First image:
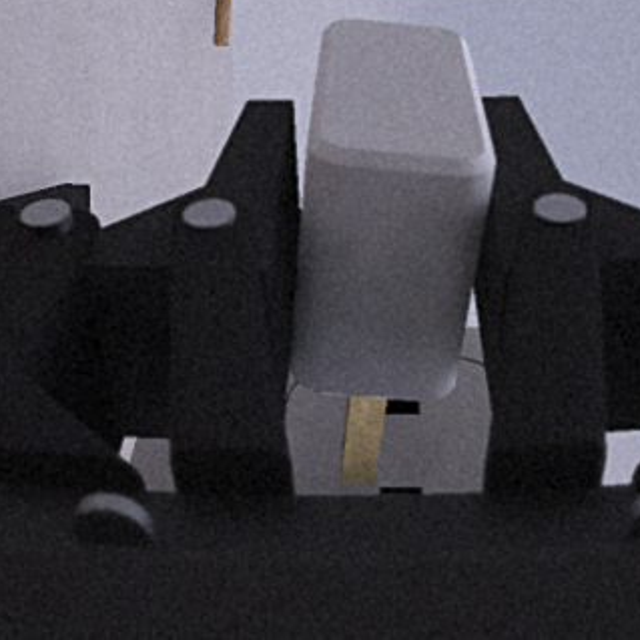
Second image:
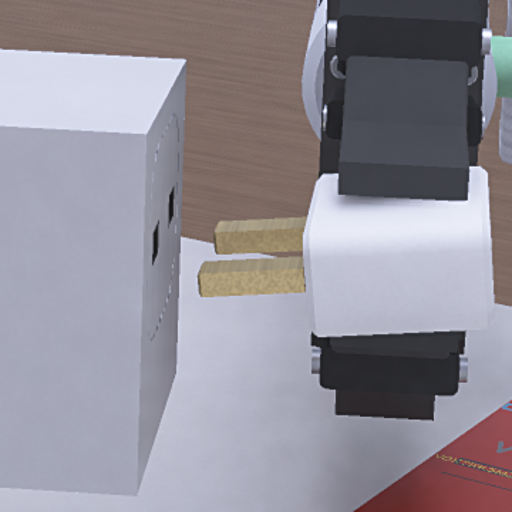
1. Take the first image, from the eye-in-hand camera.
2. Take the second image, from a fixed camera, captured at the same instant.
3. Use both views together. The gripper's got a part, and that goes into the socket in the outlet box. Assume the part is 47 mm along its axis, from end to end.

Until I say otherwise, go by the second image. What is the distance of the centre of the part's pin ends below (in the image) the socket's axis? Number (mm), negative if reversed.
5.2
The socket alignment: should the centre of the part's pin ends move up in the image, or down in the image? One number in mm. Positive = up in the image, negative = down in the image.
5.2
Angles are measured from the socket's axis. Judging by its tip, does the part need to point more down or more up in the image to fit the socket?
up
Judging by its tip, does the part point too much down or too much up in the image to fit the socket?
down
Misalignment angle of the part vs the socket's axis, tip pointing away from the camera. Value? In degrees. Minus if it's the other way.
3.3
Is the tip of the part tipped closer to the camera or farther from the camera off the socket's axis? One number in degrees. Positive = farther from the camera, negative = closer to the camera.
3.3
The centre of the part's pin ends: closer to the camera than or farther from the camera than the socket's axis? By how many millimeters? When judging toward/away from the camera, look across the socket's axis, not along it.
1.8 mm farther
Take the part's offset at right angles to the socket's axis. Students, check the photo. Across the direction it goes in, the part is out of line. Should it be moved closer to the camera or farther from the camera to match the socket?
Closer
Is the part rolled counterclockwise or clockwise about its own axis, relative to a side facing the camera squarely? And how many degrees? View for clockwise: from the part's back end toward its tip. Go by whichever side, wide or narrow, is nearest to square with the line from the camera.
17.6° counterclockwise
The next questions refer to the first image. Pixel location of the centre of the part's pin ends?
[358, 409]
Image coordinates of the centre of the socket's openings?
[400, 449]
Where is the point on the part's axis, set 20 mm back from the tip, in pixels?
[374, 284]
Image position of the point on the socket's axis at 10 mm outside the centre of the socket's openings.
[400, 394]
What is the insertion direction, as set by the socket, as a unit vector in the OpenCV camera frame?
[0.02, 0.91, 0.42]
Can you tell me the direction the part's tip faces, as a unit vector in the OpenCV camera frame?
[-0.10, 0.91, 0.40]
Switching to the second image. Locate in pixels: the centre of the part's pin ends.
[208, 258]
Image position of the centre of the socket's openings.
[163, 223]
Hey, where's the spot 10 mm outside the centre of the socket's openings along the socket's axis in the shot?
[224, 227]
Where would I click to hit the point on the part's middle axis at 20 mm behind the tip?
[328, 252]
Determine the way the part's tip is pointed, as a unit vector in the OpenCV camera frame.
[-0.99, 0.05, 0.09]
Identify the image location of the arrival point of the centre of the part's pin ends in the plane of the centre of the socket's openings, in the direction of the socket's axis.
[162, 255]
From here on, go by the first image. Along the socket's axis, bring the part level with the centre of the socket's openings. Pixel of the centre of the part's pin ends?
[359, 450]
